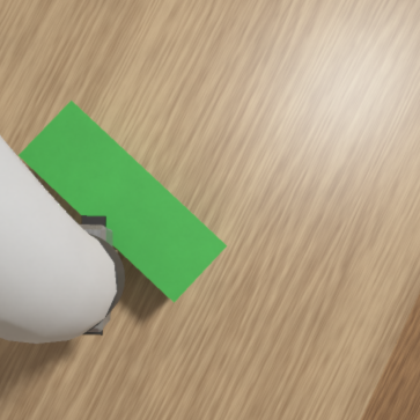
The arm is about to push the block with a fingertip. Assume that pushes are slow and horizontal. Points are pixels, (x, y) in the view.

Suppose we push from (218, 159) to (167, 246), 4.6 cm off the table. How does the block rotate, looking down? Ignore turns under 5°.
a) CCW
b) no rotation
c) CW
c
